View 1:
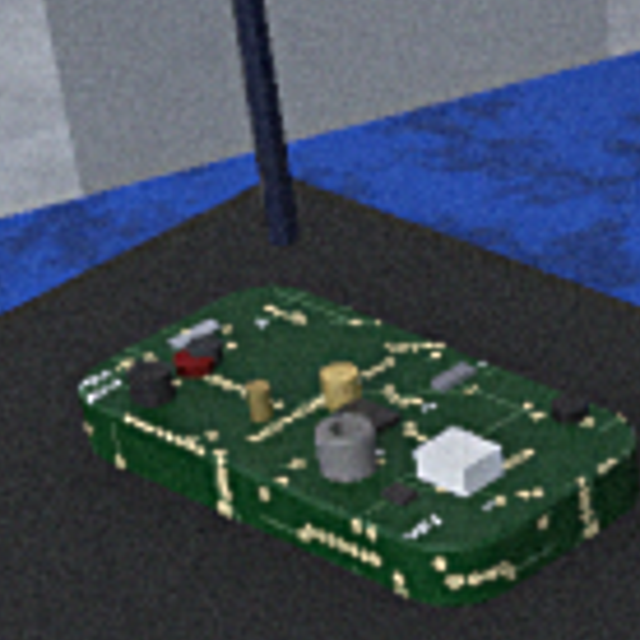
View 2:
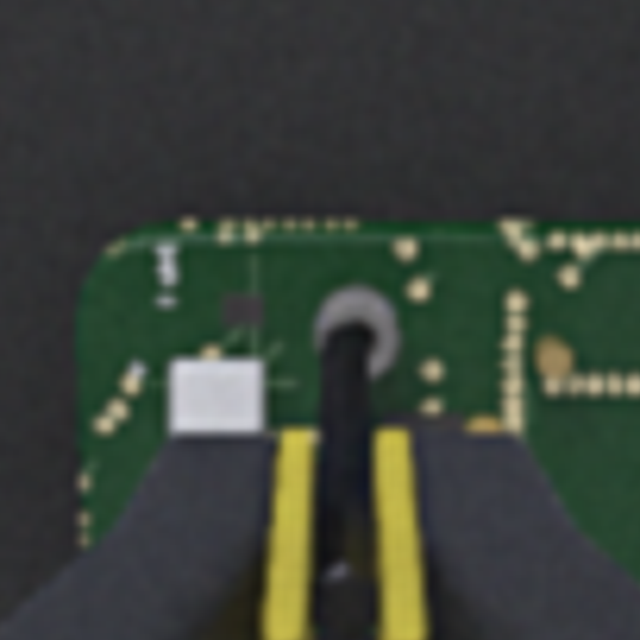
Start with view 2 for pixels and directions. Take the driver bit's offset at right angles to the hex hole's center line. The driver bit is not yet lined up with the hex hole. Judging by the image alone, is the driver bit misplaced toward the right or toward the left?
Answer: Toward the left
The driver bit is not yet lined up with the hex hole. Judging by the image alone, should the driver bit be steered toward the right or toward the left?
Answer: Toward the right
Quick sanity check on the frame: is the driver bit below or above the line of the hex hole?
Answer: Above
